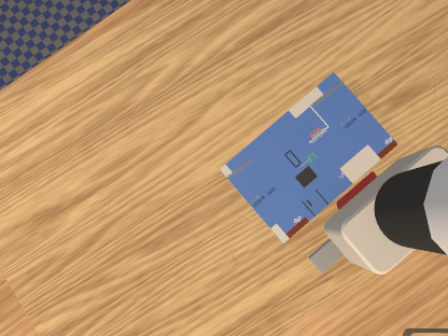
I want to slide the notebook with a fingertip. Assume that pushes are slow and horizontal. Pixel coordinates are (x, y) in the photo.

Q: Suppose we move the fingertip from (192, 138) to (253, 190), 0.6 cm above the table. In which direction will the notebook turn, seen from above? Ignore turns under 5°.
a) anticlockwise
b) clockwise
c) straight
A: a
